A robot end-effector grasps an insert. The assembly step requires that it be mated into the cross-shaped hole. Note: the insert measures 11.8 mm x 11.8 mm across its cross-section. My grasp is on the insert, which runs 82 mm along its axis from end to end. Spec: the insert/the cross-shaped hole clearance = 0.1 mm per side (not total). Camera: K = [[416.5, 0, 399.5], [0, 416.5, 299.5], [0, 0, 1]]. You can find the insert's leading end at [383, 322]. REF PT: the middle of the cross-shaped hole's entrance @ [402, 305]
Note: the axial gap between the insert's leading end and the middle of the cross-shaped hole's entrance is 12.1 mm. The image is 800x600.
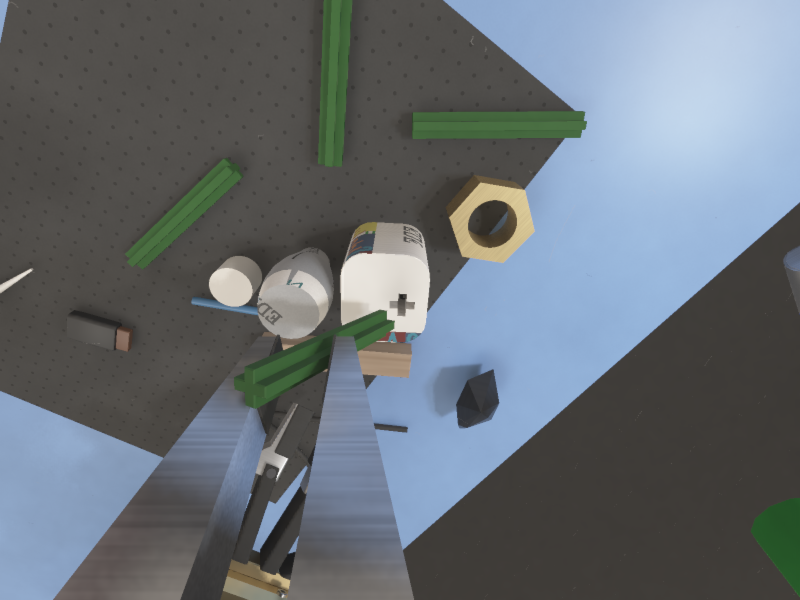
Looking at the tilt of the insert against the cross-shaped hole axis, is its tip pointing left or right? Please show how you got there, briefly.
Tip at [383, 322]
50 mm back along its center line: [318, 354]
If it were straight, that would be at [378, 394]
The difference has a component of 61.3 px left
At about 2.88 px/mm, that's 61.3 / 2.88 = 21.3 mm
Its tail end leans asin(21.3 / 50) = 25° that way, so its tip points right
So: Right
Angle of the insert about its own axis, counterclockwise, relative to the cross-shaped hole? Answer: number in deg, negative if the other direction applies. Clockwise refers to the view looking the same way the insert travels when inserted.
+3
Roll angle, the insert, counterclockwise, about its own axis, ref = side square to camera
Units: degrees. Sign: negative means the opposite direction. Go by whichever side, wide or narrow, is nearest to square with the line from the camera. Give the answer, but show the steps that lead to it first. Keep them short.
Across its tip, its midline runs from [382, 334] to [383, 309]
Square to the camera, that would run from [388, 334] to [377, 310]
So it's rolled about 32° clockwise
So: -32
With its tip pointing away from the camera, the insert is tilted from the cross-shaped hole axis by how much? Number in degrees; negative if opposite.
+15
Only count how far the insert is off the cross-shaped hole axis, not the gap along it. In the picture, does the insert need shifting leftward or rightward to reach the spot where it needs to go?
It needs shifting rightward.
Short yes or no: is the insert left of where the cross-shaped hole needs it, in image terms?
Yes
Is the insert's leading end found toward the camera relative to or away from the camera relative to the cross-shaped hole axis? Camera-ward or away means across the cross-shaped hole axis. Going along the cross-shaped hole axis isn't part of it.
Away
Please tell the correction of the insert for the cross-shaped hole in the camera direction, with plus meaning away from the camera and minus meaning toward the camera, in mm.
-2.9 mm
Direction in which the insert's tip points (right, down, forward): [0.42, -0.17, 0.89]
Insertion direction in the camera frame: [0.00, -0.45, 0.89]
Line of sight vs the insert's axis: 30°
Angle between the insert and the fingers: 36°
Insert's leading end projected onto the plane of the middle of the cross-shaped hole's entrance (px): [384, 309]
